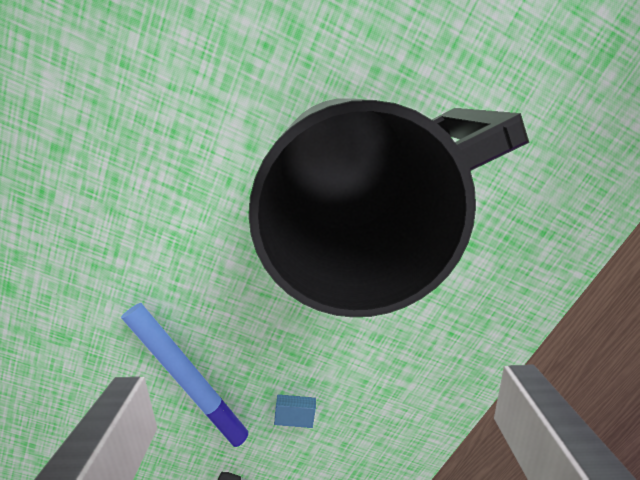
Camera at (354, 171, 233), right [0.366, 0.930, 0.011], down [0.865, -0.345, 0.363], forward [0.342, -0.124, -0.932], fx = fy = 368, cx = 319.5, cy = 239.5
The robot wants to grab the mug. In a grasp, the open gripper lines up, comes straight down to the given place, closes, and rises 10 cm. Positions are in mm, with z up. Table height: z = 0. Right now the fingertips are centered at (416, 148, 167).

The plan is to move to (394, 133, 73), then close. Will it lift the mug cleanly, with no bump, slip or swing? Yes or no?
Yes
